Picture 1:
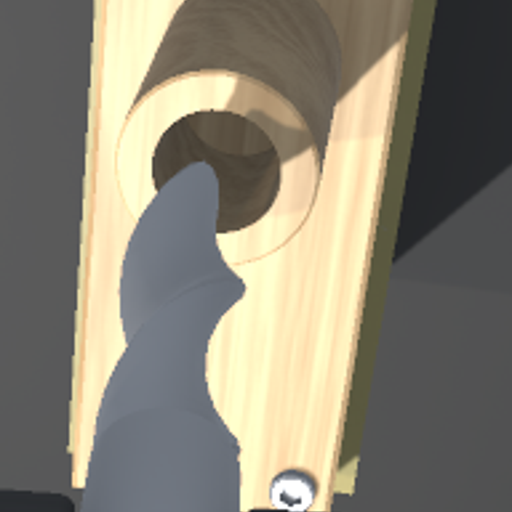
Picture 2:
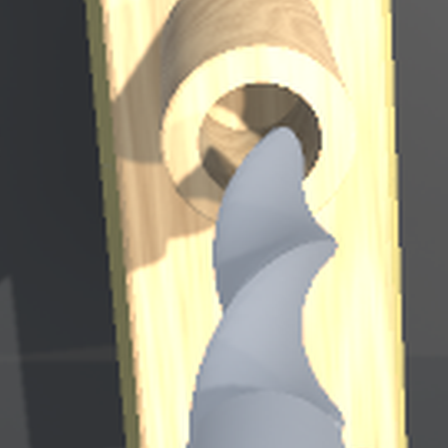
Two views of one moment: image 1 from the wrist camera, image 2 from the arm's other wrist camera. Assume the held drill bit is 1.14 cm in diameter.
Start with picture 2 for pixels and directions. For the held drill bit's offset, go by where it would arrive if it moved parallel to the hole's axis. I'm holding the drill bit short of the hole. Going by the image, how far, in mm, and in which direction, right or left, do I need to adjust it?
1.1 mm, left
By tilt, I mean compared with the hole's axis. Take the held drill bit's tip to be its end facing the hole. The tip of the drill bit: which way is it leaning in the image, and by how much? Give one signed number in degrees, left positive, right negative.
-6°
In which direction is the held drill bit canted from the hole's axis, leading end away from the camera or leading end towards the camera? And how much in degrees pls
0°
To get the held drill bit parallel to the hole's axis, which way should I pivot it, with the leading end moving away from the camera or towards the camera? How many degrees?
0°
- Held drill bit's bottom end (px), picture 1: [190, 215]
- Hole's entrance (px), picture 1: [216, 172]
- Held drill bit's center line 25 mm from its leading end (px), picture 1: [178, 331]
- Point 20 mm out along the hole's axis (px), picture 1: [189, 255]
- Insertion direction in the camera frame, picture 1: [0.12, -0.57, 0.82]
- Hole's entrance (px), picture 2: [260, 141]
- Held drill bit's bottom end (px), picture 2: [278, 179]
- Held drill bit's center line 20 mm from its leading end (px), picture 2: [274, 272]
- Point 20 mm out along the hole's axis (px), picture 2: [273, 217]
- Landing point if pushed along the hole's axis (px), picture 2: [270, 140]
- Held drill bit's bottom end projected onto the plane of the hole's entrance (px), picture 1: [205, 171]
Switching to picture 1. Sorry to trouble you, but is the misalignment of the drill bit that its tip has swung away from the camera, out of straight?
Yes
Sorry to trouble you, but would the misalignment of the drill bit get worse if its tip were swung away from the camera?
Yes
